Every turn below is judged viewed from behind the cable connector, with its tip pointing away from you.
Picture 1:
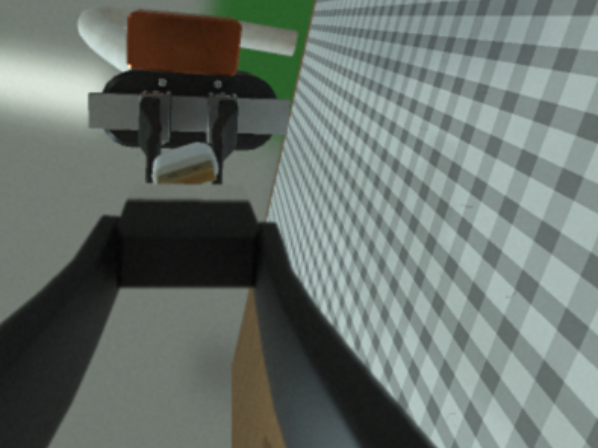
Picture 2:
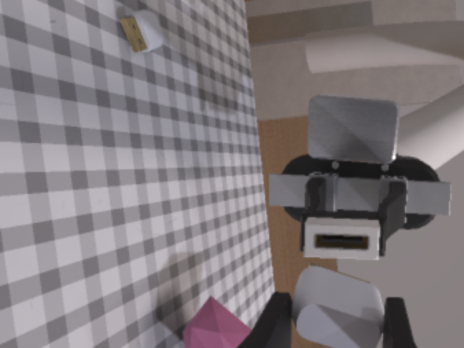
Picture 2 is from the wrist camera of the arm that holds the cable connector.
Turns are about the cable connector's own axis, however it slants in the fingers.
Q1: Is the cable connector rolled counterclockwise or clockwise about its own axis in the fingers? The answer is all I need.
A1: clockwise
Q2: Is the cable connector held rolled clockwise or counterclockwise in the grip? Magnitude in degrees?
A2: clockwise, 18°
